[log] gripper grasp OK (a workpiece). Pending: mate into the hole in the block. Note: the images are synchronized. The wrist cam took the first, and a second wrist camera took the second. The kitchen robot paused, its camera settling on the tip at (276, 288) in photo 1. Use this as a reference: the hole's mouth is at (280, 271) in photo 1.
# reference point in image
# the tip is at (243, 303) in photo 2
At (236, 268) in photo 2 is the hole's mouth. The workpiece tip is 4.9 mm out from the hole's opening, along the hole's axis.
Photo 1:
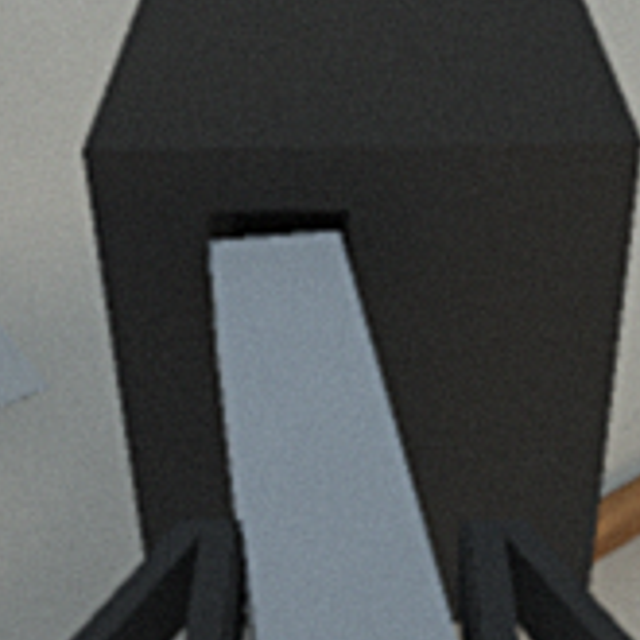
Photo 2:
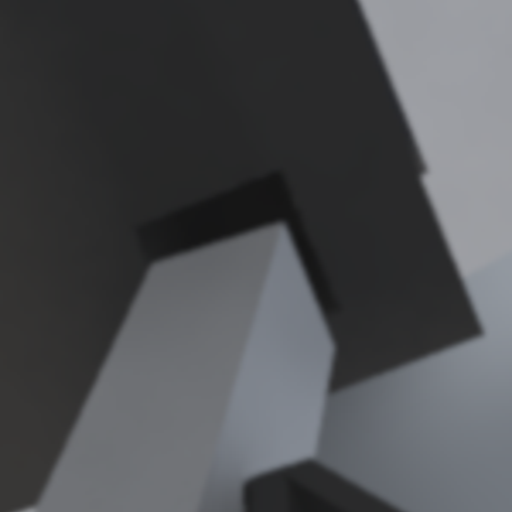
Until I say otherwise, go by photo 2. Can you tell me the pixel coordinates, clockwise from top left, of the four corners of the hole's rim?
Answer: (134, 228), (279, 170), (337, 308), (195, 364)
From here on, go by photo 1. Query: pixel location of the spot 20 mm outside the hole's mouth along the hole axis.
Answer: (268, 407)
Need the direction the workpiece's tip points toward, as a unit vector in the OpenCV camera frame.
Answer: [-0.17, -0.51, 0.84]
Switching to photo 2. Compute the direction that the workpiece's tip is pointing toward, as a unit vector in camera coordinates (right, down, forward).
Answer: [0.15, -0.30, 0.94]
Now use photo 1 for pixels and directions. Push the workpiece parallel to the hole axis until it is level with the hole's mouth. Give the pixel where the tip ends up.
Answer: (279, 259)
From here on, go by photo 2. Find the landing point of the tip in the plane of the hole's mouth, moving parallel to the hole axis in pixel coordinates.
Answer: (243, 283)
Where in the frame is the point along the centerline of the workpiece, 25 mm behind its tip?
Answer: (194, 458)
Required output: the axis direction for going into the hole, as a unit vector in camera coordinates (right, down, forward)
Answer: [0.02, -0.22, 0.97]
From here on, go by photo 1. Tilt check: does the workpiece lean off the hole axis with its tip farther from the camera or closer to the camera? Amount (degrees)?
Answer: farther, 2°
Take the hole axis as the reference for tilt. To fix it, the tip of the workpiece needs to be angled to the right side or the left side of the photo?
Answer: It needs to be angled to the right side.
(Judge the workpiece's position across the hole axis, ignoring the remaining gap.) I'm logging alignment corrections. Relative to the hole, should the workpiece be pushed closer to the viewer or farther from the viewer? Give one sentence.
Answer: It should be pushed farther from the viewer.
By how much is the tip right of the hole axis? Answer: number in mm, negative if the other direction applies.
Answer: -0.2
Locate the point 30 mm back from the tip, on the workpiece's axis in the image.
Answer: (320, 516)
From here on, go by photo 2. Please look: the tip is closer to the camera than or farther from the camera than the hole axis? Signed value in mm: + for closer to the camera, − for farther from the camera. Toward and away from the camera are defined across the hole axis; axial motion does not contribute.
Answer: -1.3
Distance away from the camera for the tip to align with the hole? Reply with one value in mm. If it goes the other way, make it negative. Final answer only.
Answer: -1.3
